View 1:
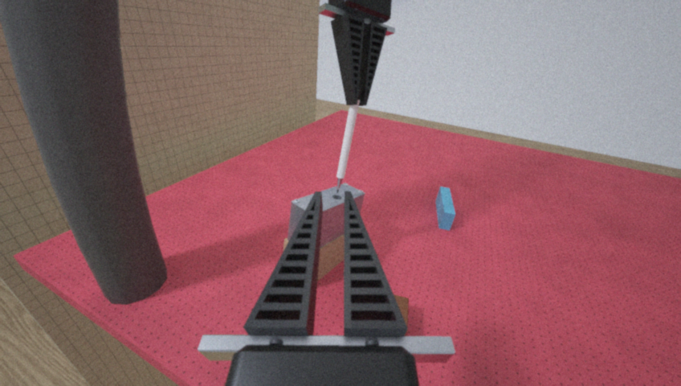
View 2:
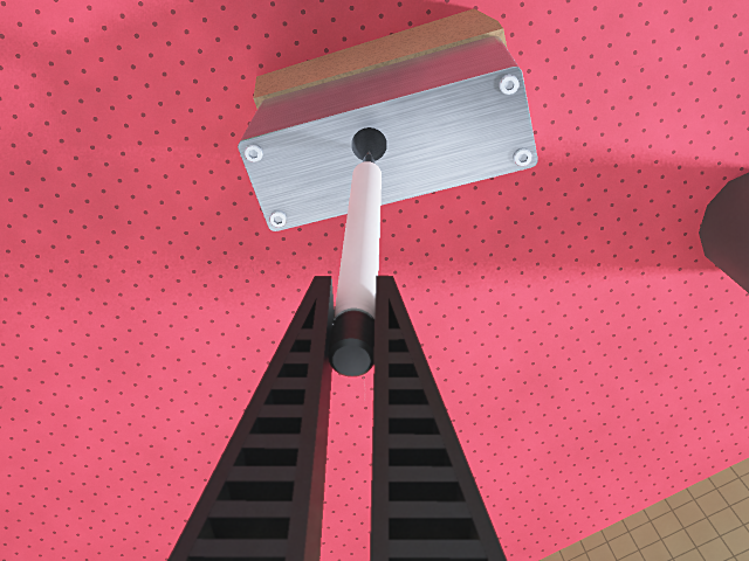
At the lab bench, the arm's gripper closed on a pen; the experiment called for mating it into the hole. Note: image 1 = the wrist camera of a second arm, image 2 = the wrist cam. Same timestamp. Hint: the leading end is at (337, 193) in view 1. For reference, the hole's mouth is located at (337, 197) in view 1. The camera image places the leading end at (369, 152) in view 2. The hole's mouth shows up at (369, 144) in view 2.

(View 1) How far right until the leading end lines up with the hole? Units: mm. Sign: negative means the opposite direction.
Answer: 0.8

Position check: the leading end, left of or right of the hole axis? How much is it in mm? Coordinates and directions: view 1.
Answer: left, 0.8 mm

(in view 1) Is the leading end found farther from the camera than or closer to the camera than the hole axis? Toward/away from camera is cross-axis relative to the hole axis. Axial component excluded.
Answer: farther

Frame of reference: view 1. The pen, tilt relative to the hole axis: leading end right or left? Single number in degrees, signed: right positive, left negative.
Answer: 0
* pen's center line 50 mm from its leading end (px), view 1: (344, 156)
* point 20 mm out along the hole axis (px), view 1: (339, 183)
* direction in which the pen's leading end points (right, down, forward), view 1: [-0.18, 0.89, 0.42]
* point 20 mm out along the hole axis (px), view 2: (367, 163)
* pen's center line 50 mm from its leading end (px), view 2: (364, 206)
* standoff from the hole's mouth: 5.4 mm
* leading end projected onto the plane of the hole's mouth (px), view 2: (369, 147)
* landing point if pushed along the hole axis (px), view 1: (336, 196)

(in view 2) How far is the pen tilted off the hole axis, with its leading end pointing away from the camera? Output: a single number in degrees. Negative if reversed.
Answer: 0

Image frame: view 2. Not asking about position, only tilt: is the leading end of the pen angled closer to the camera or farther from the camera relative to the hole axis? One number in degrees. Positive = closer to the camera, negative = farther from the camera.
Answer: 0
